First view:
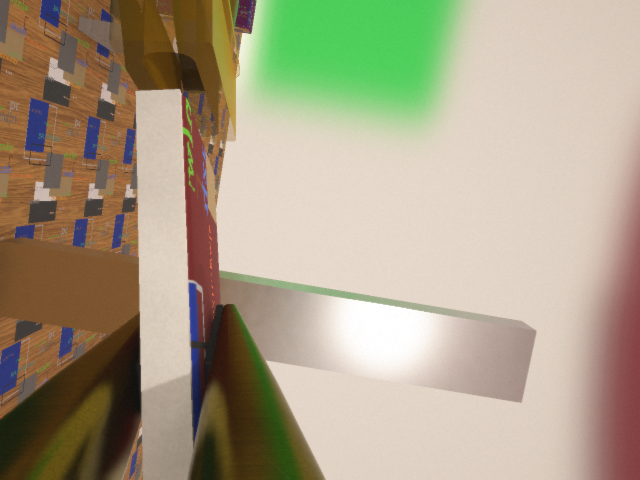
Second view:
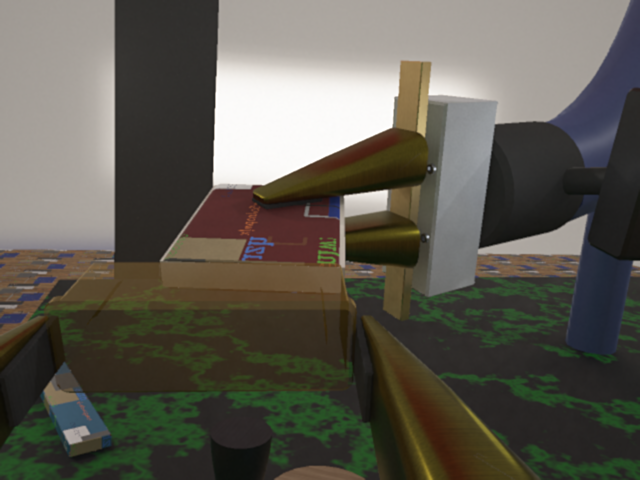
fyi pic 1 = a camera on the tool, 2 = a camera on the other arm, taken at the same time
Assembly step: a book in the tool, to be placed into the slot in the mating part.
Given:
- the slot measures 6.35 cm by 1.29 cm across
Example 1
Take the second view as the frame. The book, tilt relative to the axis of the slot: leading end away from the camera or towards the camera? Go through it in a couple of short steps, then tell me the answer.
Leading end at (251, 277)
50 mm back along its center line: (269, 222)
If it were straight, that would be at (260, 228)
The difference has a component of 8.6 px towards the camera
At about 2.26 px/mm, that's 8.6 / 2.26 = 3.8 mm
Its tail end leans asin(3.8 / 50) = 4° that way, so its leading end points away from the camera
Final answer: away
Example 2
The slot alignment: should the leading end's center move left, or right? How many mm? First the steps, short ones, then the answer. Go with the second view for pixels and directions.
Leading end at (251, 277), slot at (219, 298)
Gap along the axis ≈ 15.3 mm
Pushed straight in, it lands at (247, 297)
Its miss has a component of 26.9 px right
Scale that way ≈ 3.3 px/mm
Offset = 26.9 / 3.3 = 8.2 mm
Final answer: 8.2 mm left
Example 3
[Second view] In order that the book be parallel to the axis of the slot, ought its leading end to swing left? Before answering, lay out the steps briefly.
Leading end at (251, 277)
50 mm back along its center line: (269, 222)
If it were straight, that would be at (260, 228)
The difference has a component of 7.7 px right
At about 2.4 px/mm, that's 7.7 / 2.4 = 3.2 mm
Its tail end leans asin(3.2 / 50) = 4° that way, so its leading end points left
Final answer: no
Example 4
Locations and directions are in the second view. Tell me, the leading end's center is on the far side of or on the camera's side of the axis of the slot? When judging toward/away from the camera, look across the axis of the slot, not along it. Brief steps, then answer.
The second view: leading end at (251, 277), slot at (219, 298)
The first view: leading end at (182, 143), slot at (186, 102)
Let g be the gap along the axis, d the offset away from the second view's camera, and s the offset to the right in the second view
s ≈ 8.1 mm
In the second view it looks 9.5 mm out along the axis: 0.46 g - 0.89 d + 0.05 s = 9.5
In the first view it looks 11.2 mm out along the axis: 0.93 g + 0.15 d - 0.33 s = 11.2
Solving: g = 15.3 mm, d = -2.3 mm
Final answer: camera's side
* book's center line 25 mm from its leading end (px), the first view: (185, 230)
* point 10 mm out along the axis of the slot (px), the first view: (186, 135)
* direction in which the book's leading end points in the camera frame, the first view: [-0.09, -0.98, 0.20]
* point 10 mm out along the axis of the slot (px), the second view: (223, 284)
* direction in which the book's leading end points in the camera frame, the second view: [-0.04, 0.40, -0.92]
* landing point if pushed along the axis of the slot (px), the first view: (182, 91)
